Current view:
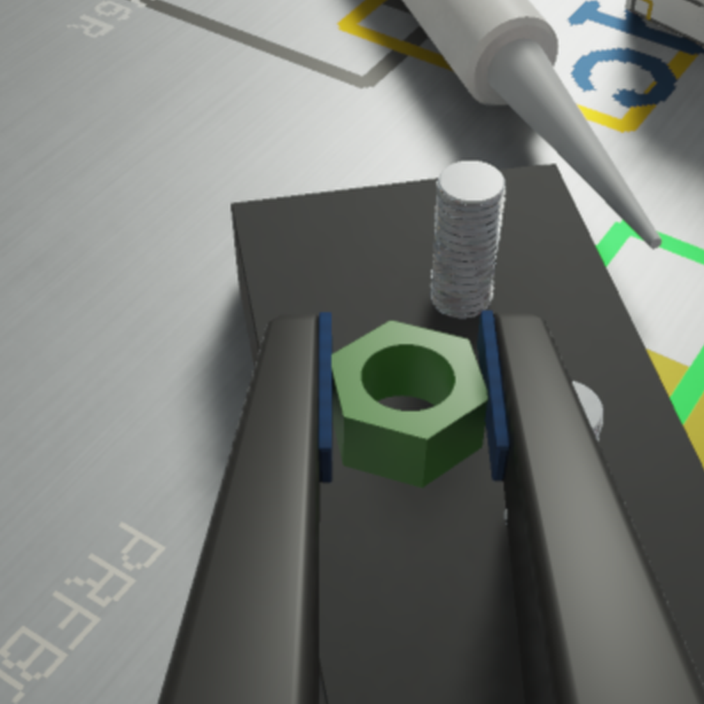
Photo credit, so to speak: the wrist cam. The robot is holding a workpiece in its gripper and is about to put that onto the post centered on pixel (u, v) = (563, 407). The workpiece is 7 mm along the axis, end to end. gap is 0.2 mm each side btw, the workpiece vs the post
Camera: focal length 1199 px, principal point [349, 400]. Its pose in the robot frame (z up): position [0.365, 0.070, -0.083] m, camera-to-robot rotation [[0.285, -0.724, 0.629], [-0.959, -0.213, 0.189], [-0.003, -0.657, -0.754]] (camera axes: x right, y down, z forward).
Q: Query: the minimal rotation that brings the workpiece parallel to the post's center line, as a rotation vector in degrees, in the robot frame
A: [0, -3, 0]
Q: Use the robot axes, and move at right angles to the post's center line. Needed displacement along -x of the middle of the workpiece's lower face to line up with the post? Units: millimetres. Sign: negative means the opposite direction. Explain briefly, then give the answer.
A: Move right ≈ 14.5 mm, along [0.12, -0.99, 0.00]
Move to the far side ≈ 7.5 mm, along [0.99, 0.12, 0.00]
x: 14.5 × 0.12 + 7.5 × 0.99 = 9.2 mm
Answer: -9.2
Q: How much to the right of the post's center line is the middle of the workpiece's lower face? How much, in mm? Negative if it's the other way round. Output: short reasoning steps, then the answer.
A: Leading end at [404, 428], post at [563, 407]
Gap along the axis ≈ 2.8 mm
Pushed straight on, it lands at [403, 447]
Its miss has a component of 153.4 px left
Scale that way ≈ 10.58 px/mm
Offset = 153.4 / 10.58 = 14.5 mm
Answer: -14.5
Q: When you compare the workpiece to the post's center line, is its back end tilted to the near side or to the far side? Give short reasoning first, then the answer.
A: If it were straight, the workpiece would be seen about 40° from end-on
It's seen about 42° from end-on
Its back end leans 42 - 40 = 2° to the far side, so its leading end points to the near side
Answer: far side
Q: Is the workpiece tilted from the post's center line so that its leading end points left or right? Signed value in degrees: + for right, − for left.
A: -1
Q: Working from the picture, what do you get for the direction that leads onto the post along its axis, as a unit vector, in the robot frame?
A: [0.00, 0.00, -1.00]
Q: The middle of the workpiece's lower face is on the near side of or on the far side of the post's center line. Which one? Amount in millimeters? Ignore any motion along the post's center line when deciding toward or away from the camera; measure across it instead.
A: near side, 7.5 mm
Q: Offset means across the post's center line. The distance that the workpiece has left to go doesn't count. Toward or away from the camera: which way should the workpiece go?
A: Away from the camera
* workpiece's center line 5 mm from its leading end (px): [407, 391]
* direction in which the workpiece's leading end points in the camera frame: [-0.01, 0.69, 0.73]
